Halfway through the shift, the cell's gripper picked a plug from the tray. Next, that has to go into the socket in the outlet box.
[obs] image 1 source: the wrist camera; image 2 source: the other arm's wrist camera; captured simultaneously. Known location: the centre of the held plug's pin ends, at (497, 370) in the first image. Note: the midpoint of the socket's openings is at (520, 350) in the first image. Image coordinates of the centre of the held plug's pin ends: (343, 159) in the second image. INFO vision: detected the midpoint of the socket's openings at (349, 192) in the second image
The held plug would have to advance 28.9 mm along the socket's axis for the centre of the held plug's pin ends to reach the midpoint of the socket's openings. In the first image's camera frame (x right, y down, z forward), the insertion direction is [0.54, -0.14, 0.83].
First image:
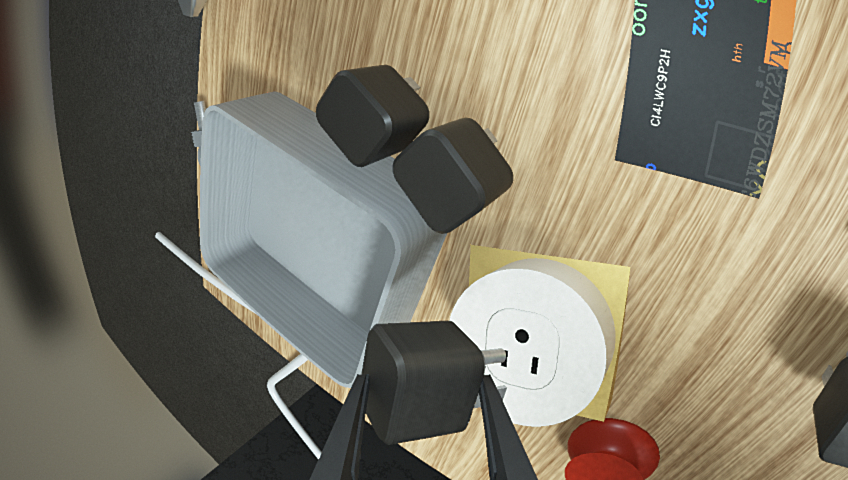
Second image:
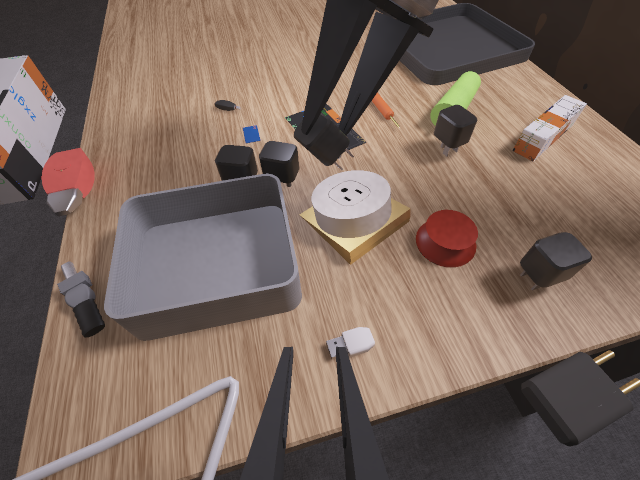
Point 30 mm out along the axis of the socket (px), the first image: (487, 382)
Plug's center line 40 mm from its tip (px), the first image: (383, 384)
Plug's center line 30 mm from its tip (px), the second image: (320, 137)
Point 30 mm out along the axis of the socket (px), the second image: (344, 161)
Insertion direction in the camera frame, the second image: [0.18, 0.72, 0.67]
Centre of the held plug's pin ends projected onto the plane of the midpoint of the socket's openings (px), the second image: (347, 189)
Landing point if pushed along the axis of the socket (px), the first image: (528, 339)

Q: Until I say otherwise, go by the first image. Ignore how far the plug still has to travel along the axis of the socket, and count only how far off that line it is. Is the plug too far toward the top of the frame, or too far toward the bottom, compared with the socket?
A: Too far toward the top

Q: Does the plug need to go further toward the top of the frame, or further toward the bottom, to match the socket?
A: Further toward the bottom

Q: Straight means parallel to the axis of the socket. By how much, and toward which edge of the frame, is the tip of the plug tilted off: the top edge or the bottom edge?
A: 7° toward the bottom edge

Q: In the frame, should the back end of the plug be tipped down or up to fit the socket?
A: down

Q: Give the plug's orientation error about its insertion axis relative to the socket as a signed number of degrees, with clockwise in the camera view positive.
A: 11°

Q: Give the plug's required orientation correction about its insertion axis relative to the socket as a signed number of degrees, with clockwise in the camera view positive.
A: -11°
